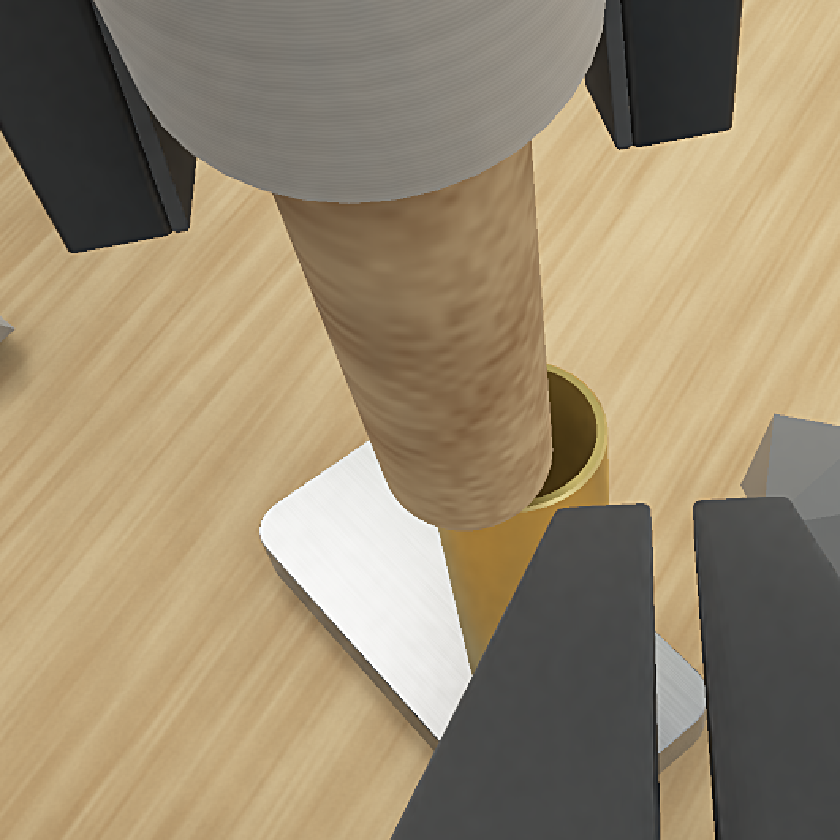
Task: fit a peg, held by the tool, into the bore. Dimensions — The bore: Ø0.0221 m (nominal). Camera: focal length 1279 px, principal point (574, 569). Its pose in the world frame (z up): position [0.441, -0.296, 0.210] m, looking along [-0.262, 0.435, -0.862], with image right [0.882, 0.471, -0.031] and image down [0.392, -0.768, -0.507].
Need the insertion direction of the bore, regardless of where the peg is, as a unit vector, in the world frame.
[0.00, 0.00, -1.00]
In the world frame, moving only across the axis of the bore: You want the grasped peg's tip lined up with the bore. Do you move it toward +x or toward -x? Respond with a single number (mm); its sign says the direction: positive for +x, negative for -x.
0.5
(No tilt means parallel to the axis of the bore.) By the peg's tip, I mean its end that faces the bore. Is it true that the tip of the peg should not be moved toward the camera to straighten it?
No
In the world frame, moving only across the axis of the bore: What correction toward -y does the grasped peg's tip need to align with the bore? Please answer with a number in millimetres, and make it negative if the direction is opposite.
-9.6
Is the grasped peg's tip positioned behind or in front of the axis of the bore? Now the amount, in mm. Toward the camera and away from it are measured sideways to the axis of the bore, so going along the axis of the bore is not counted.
7.4 mm in front
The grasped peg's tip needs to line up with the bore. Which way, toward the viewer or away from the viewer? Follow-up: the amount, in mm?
7.4 mm away
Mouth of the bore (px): (513, 431)
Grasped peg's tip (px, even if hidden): (468, 456)
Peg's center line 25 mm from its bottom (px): (446, 361)
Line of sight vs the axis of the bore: 37 degrees
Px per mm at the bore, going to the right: 7.6
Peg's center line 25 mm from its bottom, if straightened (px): (444, 320)
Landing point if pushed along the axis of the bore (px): (472, 484)
